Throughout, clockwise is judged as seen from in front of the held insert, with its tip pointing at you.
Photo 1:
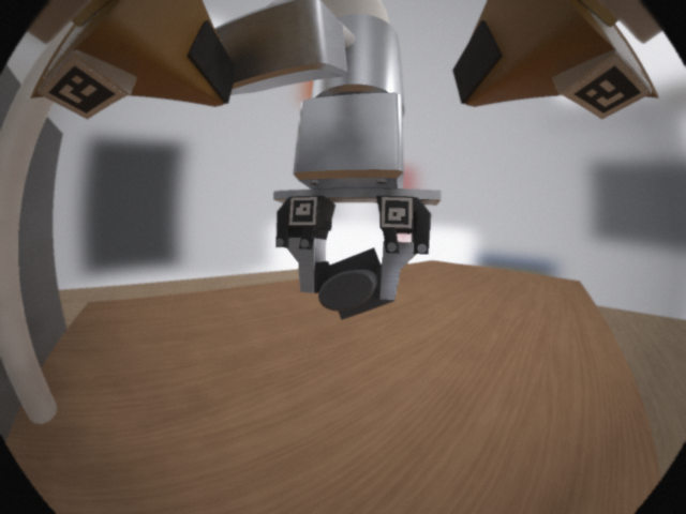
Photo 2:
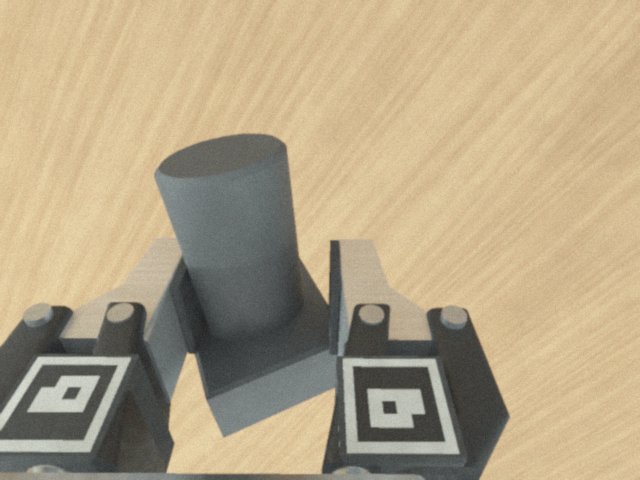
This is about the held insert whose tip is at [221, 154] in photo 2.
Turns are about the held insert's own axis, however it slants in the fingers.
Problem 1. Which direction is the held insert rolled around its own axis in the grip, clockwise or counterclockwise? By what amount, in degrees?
Counterclockwise, 24 degrees
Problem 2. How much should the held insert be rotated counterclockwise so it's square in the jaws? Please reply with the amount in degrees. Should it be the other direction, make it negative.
-24
